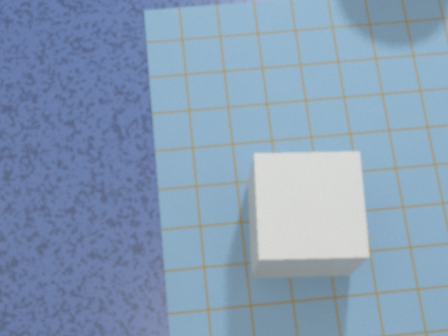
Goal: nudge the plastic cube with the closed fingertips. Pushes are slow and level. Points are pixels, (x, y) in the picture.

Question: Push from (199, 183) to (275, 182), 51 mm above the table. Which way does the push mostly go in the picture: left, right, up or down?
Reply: right

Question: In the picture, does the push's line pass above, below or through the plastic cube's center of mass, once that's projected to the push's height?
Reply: Above it

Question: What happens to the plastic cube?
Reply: It slides, and turns clockwise by about 10° (seen from above).
